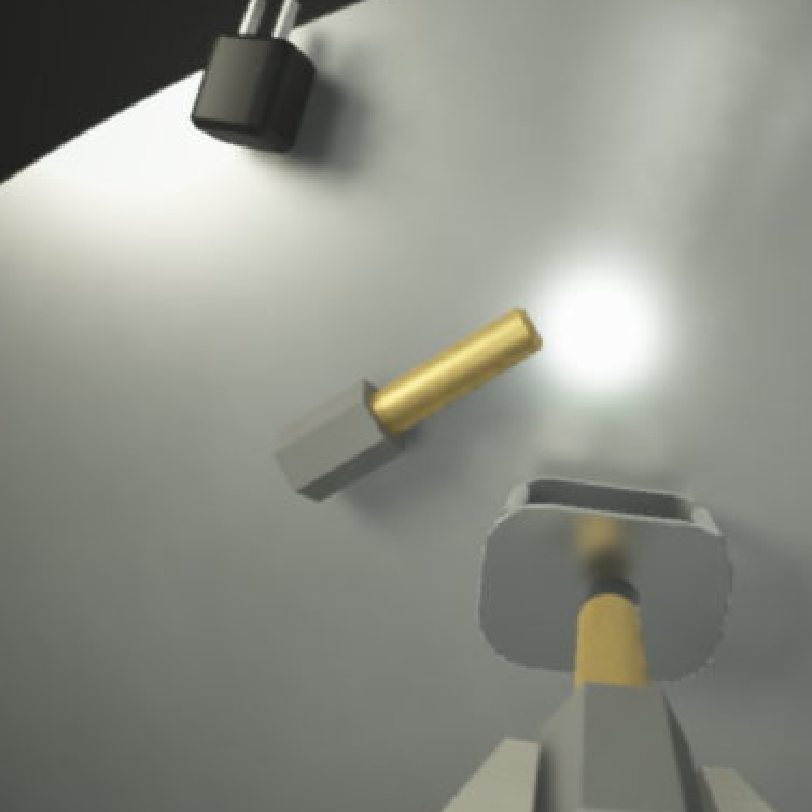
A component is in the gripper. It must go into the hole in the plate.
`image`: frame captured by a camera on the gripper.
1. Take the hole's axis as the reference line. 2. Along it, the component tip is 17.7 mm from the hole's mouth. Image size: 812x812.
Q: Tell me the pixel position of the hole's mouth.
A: (612, 602)
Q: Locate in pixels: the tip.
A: (608, 619)
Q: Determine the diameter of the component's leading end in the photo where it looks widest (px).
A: 47 px
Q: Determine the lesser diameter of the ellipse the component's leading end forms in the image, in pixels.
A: 41 px
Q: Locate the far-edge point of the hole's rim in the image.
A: (613, 626)
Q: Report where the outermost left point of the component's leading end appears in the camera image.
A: (585, 619)
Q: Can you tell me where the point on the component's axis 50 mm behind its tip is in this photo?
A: (614, 736)
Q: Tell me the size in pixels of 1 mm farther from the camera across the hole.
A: 3.5
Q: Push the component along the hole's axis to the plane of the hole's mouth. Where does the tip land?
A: (607, 591)
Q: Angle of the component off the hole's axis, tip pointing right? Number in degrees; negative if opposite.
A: 0
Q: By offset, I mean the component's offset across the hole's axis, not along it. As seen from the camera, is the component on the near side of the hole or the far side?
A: near
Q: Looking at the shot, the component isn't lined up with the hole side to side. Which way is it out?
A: Left
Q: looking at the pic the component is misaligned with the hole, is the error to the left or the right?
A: to the left
